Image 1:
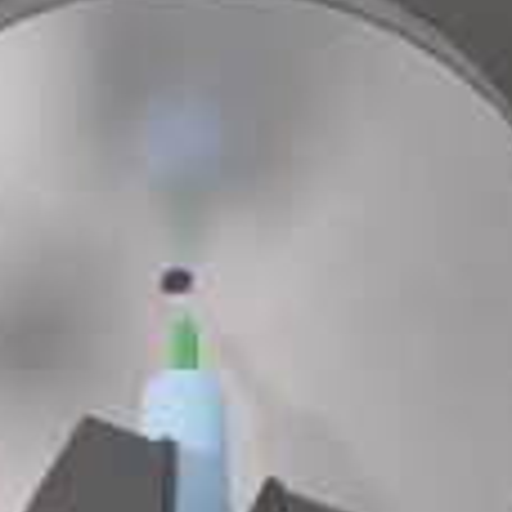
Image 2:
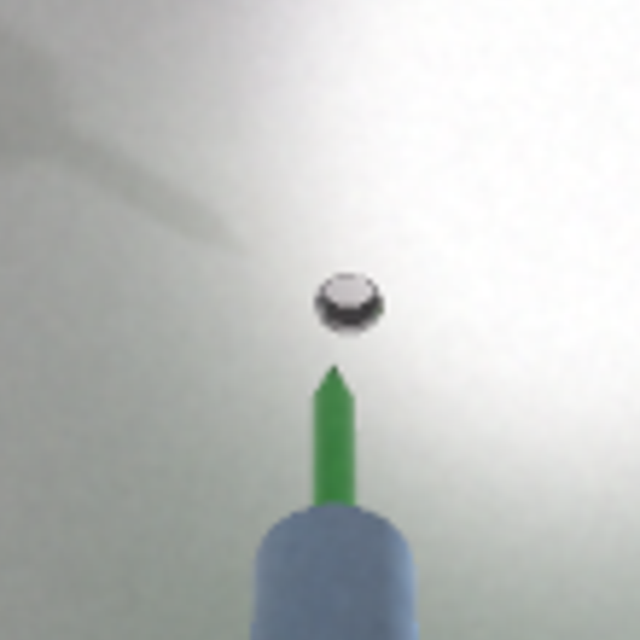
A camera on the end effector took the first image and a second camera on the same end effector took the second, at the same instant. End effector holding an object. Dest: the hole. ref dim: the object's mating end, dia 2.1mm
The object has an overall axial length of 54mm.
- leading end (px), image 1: [185, 316]
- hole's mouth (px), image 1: [177, 284]
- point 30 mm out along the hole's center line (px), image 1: [174, 448]
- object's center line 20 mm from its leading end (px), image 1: [183, 427]
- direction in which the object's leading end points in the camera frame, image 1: [0.03, -0.47, 0.88]
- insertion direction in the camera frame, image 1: [0.03, -0.47, 0.88]
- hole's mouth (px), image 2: [349, 304]
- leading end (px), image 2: [333, 367]
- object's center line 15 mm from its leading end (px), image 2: [334, 551]
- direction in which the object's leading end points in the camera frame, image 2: [-0.07, -0.66, 0.75]
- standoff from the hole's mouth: 6.0 mm
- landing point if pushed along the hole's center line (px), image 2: [332, 303]
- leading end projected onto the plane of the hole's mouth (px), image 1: [185, 287]
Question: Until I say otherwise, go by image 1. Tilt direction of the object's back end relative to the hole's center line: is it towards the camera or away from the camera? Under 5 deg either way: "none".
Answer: none
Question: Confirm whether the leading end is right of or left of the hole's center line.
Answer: right
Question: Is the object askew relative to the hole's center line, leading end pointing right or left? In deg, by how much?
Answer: 0.0 deg
